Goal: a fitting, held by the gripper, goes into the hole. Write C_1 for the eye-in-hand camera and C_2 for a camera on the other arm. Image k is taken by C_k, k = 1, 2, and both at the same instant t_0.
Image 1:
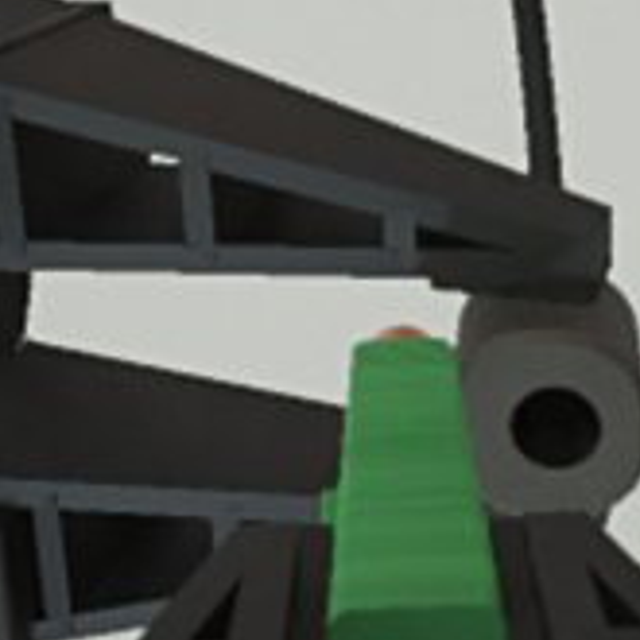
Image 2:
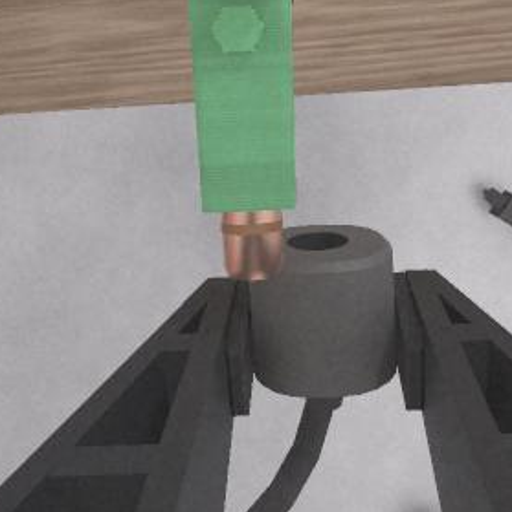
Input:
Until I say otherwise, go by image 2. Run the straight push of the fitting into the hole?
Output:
No. Tilt the fitting's rear end 6.8 degrees toward the viewer, pivoting on its leading end. Shift the fitting 7.8 mm to the right and 12.8 mm away from the viewer. Then slide it straight in.
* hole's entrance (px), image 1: (555, 428)
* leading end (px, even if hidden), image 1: (402, 354)
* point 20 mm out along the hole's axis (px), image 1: (558, 560)
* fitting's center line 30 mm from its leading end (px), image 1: (412, 549)
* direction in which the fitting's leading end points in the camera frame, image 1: [0.02, -0.25, 0.97]
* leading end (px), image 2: (254, 274)
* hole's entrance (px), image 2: (317, 240)
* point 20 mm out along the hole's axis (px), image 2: (310, 89)
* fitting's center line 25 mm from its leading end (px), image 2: (244, 52)
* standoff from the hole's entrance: 0.5 mm
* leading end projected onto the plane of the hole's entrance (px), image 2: (254, 278)
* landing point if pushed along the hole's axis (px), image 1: (402, 352)
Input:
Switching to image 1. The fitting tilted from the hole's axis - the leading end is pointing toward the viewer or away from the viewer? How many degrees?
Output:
away, 1.1 degrees
